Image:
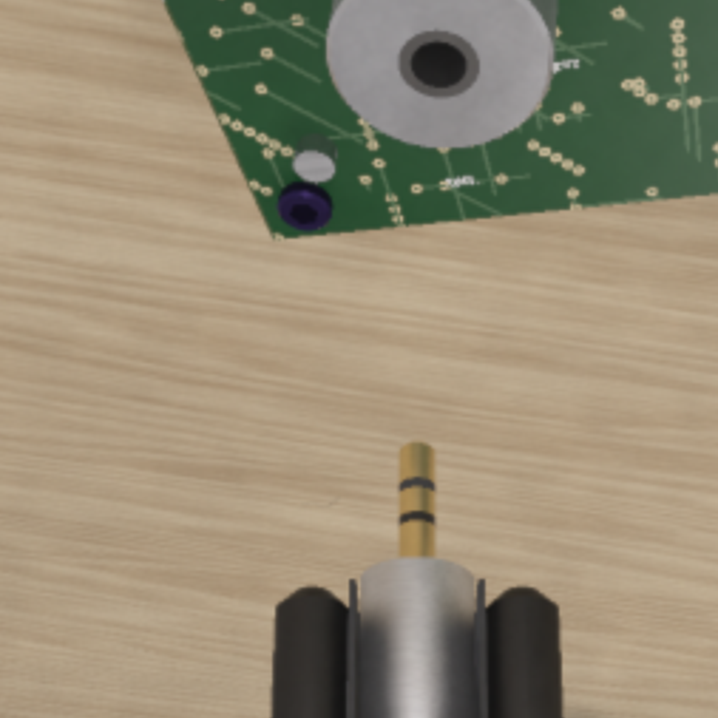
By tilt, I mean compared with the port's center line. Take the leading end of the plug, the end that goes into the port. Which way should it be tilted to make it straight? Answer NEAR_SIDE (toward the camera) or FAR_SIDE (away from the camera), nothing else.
FAR_SIDE

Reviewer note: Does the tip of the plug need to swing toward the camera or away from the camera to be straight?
The tip needs to swing 5° away from the camera.

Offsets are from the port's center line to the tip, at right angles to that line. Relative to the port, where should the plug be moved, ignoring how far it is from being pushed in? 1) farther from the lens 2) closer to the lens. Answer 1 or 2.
2

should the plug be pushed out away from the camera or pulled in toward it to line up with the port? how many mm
pulled in toward the camera, 37 mm

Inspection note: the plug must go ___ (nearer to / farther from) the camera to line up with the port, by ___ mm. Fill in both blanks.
Nearer to, 37 mm

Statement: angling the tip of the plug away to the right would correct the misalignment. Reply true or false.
true

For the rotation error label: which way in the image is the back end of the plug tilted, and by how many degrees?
Right, 6°
